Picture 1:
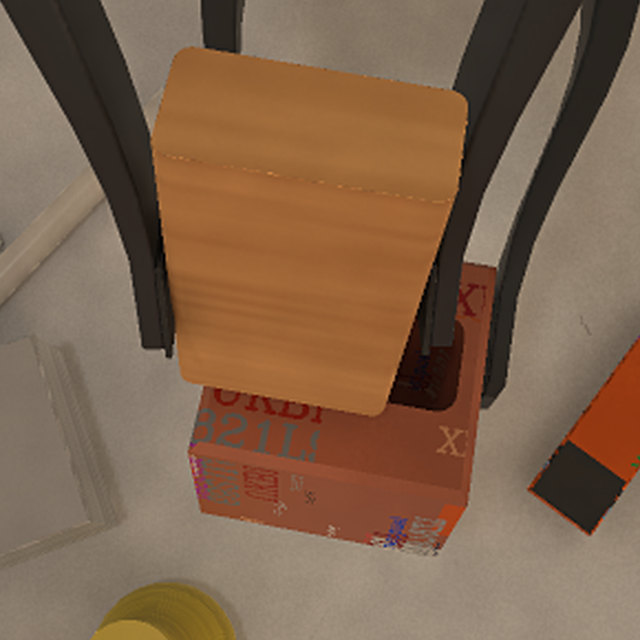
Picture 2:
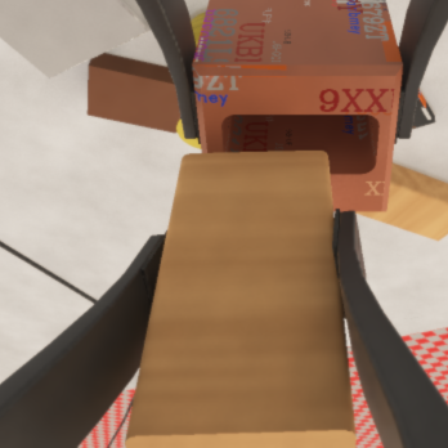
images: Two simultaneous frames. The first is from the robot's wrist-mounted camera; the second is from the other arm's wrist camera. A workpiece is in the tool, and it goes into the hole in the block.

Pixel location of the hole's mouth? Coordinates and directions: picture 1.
(354, 346)

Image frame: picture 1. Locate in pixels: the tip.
(288, 357)

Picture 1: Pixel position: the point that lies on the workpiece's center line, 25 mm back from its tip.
(295, 288)

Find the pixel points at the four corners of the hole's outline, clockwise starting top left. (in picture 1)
(259, 282), (467, 319), (454, 415), (238, 375)

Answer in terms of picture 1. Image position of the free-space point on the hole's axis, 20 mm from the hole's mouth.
(363, 295)

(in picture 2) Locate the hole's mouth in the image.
(300, 145)

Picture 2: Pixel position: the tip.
(256, 177)

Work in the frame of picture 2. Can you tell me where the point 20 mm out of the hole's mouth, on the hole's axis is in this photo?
(300, 203)

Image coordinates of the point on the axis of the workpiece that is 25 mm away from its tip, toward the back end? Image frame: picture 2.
(252, 256)

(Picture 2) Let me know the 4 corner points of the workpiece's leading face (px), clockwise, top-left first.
(180, 153), (328, 149), (327, 199), (187, 202)

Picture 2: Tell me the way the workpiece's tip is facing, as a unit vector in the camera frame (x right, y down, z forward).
[-0.02, -0.57, 0.82]

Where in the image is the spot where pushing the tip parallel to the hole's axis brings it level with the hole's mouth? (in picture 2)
(257, 164)

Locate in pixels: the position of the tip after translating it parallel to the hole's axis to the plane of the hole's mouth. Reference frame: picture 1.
(287, 367)

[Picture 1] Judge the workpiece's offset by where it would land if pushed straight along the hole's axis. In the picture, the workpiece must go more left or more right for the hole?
More right

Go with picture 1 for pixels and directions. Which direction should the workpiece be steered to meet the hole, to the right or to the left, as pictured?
It should be steered to the right.

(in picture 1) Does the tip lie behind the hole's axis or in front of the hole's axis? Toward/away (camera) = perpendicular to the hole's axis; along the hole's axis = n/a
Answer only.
In front

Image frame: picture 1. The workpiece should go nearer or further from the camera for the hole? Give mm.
Further, 5.1 mm.

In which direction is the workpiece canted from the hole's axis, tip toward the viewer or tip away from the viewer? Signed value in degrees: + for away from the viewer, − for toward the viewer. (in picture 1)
-0.6

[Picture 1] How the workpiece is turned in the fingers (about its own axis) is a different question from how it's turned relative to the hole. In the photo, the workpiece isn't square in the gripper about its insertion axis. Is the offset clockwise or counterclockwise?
Clockwise
